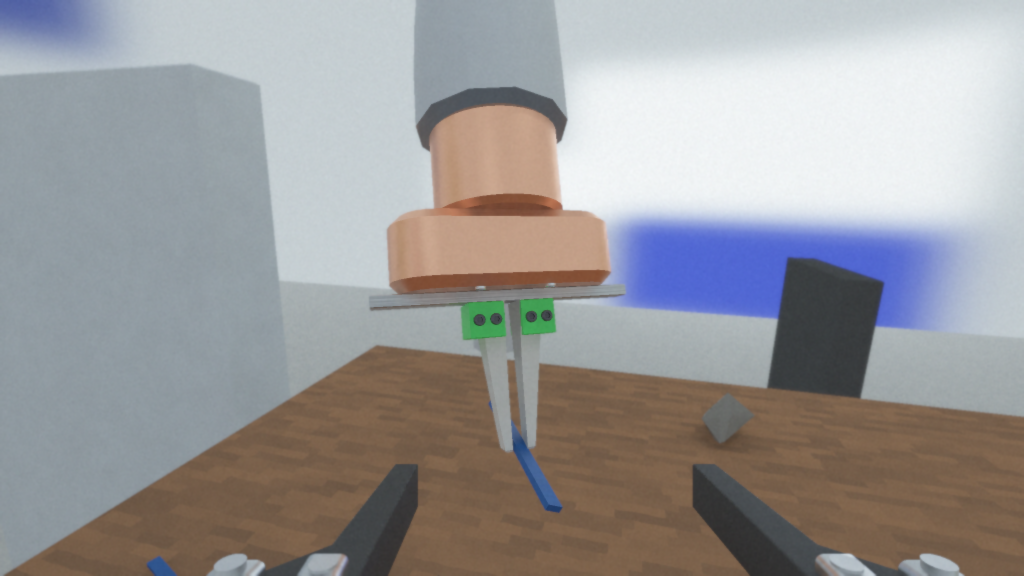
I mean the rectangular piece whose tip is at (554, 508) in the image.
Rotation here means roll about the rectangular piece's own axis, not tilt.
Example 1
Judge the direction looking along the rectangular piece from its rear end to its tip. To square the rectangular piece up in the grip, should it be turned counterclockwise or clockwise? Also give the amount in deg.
clockwise, 26.6°
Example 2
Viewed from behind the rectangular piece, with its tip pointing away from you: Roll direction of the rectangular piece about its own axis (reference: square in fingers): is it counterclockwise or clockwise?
counterclockwise
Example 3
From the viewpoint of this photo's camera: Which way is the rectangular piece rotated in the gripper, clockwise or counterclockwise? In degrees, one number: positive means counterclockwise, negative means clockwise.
-26.6
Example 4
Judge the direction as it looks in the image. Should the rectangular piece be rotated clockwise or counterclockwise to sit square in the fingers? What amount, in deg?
counterclockwise, 26.6°
